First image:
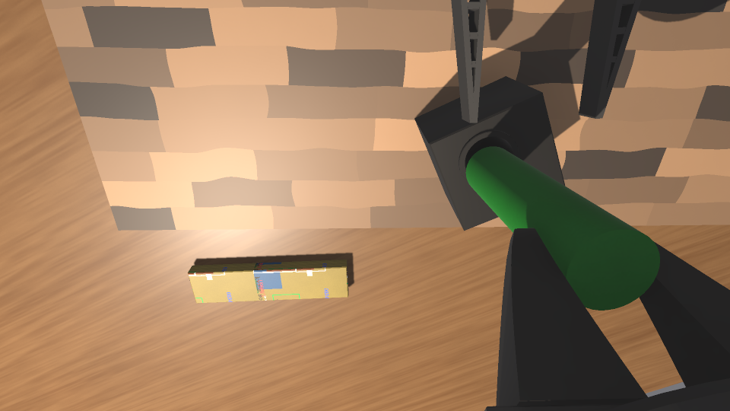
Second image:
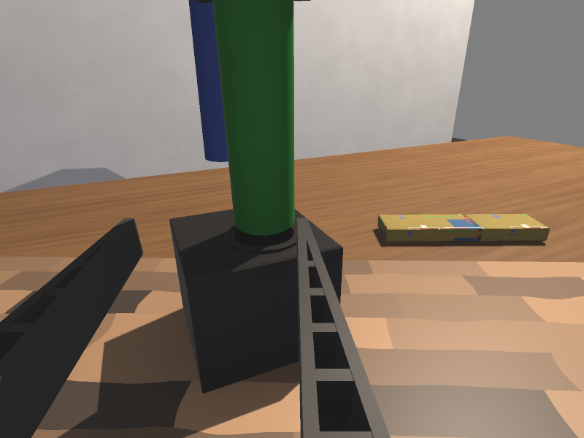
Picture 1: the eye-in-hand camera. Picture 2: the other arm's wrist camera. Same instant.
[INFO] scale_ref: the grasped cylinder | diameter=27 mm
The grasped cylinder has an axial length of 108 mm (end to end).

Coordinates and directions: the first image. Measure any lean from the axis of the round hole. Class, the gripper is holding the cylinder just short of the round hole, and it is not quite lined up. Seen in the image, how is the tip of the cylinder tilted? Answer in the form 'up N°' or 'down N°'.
down 6.3°
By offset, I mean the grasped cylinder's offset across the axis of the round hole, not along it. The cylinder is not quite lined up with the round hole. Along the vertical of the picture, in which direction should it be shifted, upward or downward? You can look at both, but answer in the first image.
Upward
